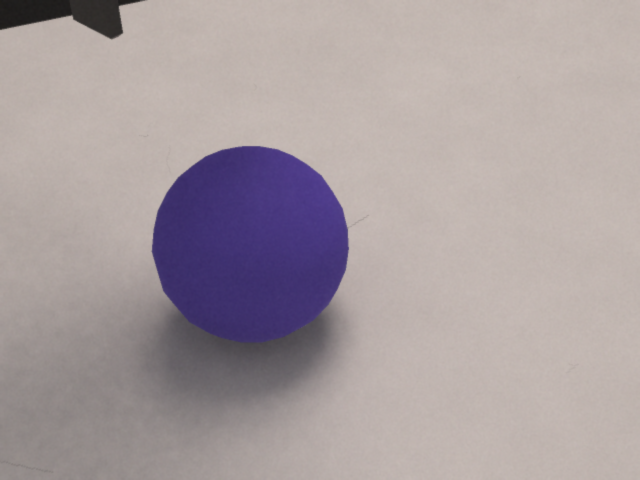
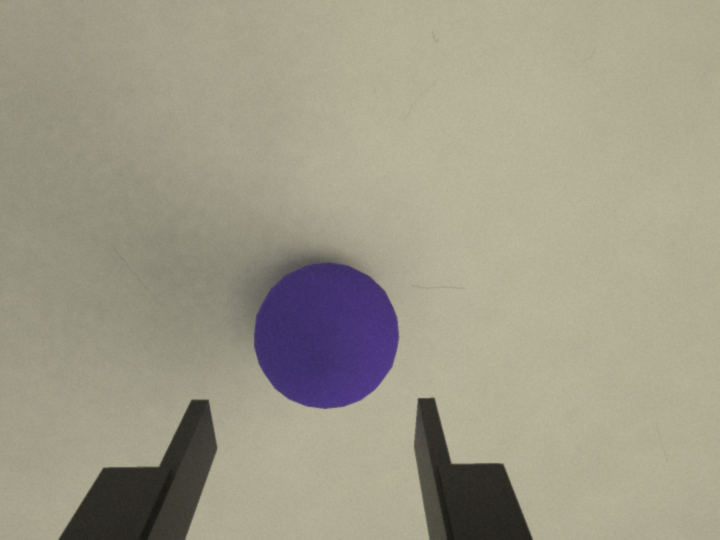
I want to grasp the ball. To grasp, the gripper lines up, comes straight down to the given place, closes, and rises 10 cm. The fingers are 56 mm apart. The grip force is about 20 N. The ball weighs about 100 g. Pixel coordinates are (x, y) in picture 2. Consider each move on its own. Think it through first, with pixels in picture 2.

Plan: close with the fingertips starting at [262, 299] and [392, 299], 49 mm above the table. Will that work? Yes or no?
Way in: clear.
The fingers overlap it by 15 mm from their tips.
They meet a corner or a slope.
That's too steep for friction to hold.
Answer: No

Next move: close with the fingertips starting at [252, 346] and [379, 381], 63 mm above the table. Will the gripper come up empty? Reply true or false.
Way in: clear.
The fingers overlap it by 6 mm from their tips.
They meet a corner or a slope.
That's too steep for friction to hold.
Answer: true
